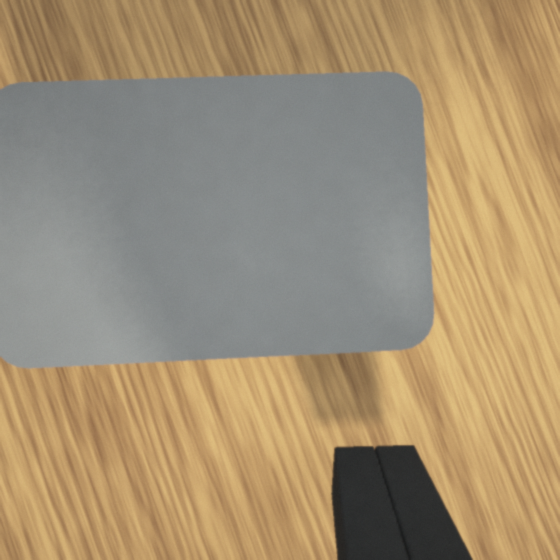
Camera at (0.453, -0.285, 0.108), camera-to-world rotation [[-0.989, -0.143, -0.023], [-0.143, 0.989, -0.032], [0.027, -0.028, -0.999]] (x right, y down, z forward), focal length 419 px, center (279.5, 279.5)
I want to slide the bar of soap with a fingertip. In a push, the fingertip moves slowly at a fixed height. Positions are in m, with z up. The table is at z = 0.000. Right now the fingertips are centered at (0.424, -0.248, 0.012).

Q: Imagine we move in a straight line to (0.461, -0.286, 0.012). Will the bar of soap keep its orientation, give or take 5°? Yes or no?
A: Yes

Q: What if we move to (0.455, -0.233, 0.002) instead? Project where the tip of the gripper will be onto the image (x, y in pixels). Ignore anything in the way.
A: (232, 498)

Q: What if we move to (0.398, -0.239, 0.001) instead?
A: (453, 502)

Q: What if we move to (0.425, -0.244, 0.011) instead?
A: (364, 486)

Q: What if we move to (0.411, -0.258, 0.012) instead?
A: (432, 434)
